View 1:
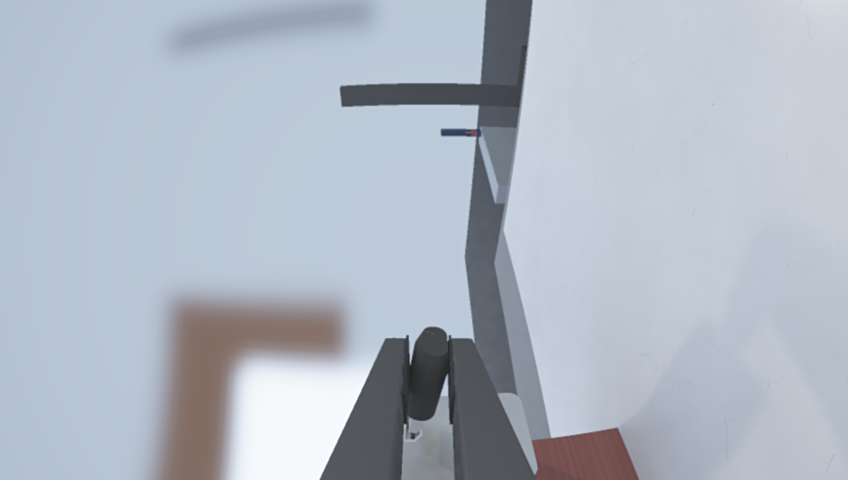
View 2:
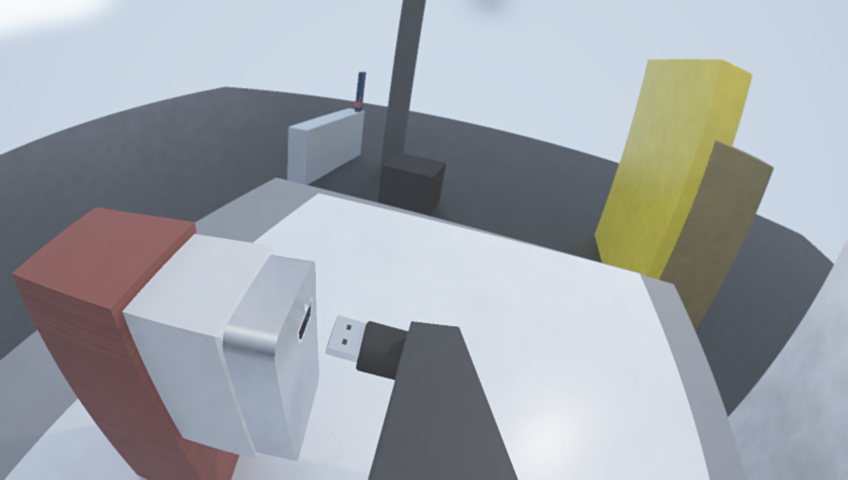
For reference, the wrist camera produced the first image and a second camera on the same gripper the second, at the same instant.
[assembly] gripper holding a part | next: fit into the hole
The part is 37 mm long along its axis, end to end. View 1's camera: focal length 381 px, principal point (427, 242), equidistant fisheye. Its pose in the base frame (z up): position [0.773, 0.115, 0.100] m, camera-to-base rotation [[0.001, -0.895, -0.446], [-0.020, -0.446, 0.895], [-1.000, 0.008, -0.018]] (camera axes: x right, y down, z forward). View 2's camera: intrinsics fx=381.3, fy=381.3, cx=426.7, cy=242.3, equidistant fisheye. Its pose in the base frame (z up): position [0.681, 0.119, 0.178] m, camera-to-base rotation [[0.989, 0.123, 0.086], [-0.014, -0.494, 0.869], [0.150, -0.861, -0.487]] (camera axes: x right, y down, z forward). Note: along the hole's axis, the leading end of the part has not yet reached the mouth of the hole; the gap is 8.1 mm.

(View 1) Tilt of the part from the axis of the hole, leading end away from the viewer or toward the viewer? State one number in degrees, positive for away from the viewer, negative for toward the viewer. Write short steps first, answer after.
If it were straight, the part would be seen about 36° from end-on
It's seen about 35° from end-on
Its rear end leans 36 - 35 = 1° toward the viewer, so its leading end points away from the viewer
So: 1

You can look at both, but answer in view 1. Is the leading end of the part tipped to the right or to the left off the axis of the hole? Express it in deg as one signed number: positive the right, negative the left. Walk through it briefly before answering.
Leading end at (415, 416)
30 mm back along its center line: (430, 358)
If it were straight, that would be at (414, 355)
The difference has a component of 16.5 px to the right
At about 3.49 px/mm, that's 16.5 / 3.49 = 4.7 mm
Its rear end leans asin(4.7 / 30) = 9° that way, so its leading end points to the left
So: -9

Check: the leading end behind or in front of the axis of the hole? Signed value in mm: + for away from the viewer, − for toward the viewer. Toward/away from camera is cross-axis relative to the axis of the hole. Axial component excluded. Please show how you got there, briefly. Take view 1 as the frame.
View 1: leading end at (415, 416), hole at (412, 423)
View 2: leading end at (330, 335), hole at (305, 321)
Let g be the gap along the axis, d the offset away from view 1's camera, and s the offset to the right in view 1
s ≈ 1.3 mm
In view 1 it looks 2.4 mm out along the axis: 0.58 g + 0.82 d - 0.01 s = 2.4
In view 2 it looks 7.7 mm out along the axis: 0.98 g + 0.15 d + 0.16 s = 7.7
Solving: g = 8.1 mm, d = -2.8 mm
So: -2.8

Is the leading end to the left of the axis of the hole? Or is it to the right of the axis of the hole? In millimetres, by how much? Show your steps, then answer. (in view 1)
Leading end at (415, 416), hole at (412, 423)
Gap along the axis ≈ 8.1 mm
Pushed straight in, it lands at (416, 429)
Its miss has a component of 3.5 px to the right
Scale that way ≈ 2.81 px/mm
Offset = 3.5 / 2.81 = 1.2 mm
So: 1.2 mm right
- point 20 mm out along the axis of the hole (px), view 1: (411, 388)
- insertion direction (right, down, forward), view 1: [0.00, 0.89, 0.46]
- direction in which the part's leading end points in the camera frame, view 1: [-0.16, 0.86, 0.48]
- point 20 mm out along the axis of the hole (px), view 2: (373, 331)
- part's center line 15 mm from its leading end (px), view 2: (381, 350)
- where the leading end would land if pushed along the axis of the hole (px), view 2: (303, 331)

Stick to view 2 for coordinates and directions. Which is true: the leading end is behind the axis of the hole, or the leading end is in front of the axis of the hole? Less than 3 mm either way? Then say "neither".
neither

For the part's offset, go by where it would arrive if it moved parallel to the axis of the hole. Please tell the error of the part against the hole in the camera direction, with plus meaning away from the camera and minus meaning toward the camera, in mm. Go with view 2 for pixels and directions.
-1.0 mm
